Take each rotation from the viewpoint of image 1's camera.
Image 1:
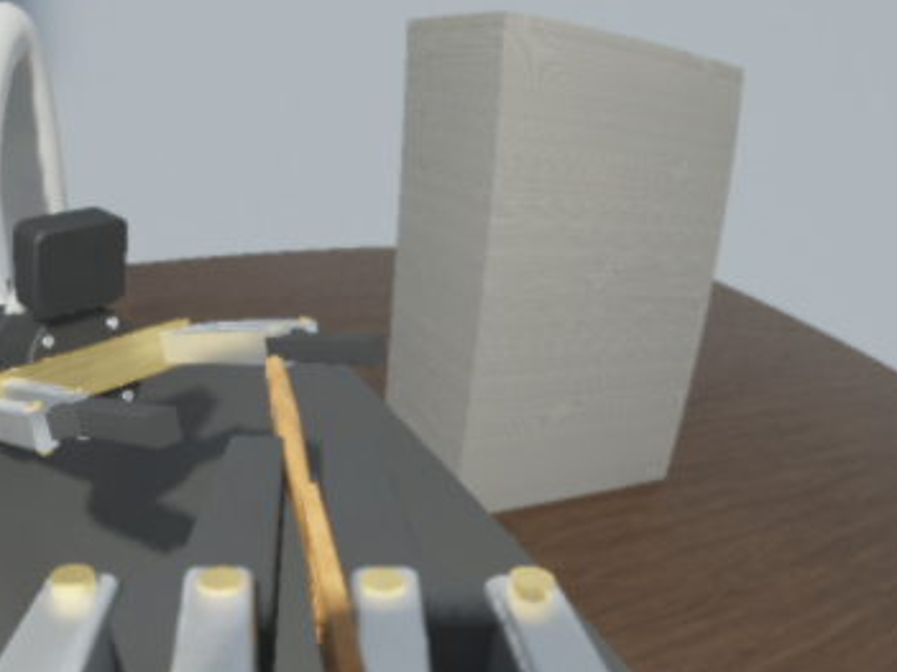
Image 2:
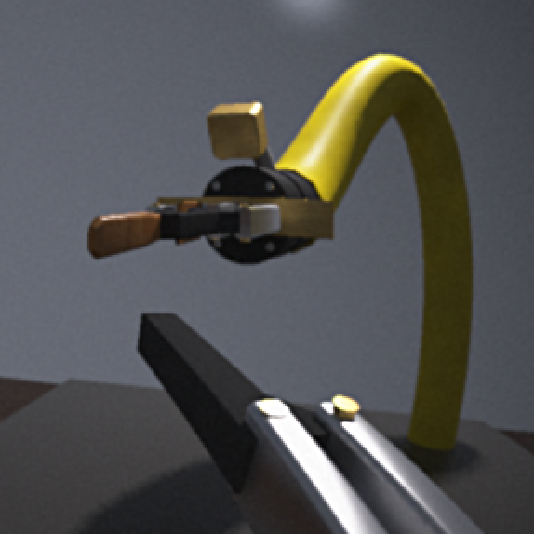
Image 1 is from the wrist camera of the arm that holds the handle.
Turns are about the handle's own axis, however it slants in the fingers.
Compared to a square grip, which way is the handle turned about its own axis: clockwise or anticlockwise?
anticlockwise
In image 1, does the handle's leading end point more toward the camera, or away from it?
away
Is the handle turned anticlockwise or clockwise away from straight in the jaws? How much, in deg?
anticlockwise, 5.2°
